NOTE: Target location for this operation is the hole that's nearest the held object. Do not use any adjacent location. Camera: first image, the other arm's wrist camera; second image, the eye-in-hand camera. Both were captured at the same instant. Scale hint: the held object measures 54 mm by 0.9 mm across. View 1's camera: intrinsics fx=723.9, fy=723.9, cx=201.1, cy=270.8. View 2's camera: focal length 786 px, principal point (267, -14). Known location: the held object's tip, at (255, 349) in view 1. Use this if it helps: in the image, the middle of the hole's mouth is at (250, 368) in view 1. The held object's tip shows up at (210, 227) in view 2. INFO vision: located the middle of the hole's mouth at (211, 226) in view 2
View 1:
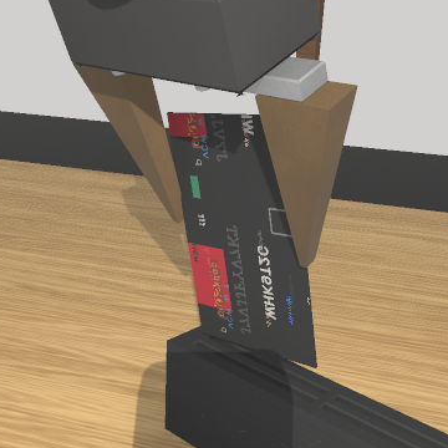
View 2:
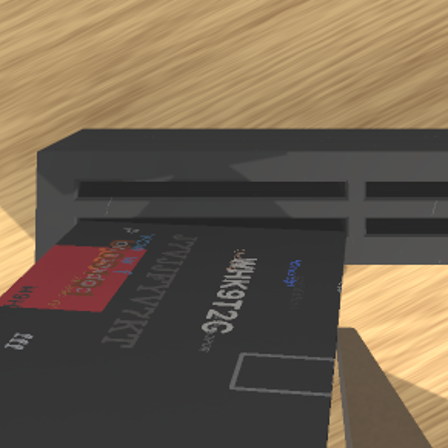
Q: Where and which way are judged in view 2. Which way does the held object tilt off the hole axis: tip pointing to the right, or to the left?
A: right
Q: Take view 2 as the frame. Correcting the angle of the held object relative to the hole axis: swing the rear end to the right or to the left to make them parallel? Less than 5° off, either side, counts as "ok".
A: right
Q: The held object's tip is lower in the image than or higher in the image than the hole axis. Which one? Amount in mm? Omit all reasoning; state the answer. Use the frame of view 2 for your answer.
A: higher, 1.6 mm
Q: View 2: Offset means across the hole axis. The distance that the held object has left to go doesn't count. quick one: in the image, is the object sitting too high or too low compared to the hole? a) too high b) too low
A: a
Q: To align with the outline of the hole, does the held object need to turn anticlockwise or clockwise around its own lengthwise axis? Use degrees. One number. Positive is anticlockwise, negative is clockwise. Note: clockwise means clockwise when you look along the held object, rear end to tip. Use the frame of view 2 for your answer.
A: 0
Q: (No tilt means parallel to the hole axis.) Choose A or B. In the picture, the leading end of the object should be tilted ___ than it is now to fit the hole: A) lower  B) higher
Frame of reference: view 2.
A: A
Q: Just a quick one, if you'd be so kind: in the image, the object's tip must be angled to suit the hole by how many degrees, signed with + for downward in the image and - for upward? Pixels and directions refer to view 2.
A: +7°
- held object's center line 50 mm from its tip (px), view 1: (238, 219)
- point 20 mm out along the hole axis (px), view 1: (254, 320)
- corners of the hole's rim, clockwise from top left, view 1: (193, 343), (199, 340), (316, 397), (310, 401)
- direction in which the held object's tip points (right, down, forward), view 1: [0.14, 0.92, 0.37]
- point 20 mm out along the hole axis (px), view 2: (203, 252)
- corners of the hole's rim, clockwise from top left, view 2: (76, 218), (345, 218), (345, 234), (76, 234)
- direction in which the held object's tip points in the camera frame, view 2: [0.13, -0.06, 0.99]
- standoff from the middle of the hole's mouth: 7.8 mm
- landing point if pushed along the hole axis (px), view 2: (213, 218)
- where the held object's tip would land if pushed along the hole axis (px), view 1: (254, 367)
